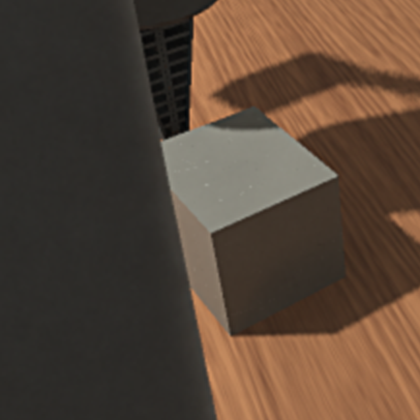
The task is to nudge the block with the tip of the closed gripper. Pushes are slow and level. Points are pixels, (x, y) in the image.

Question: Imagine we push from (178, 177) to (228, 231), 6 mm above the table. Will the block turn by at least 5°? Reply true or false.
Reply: false
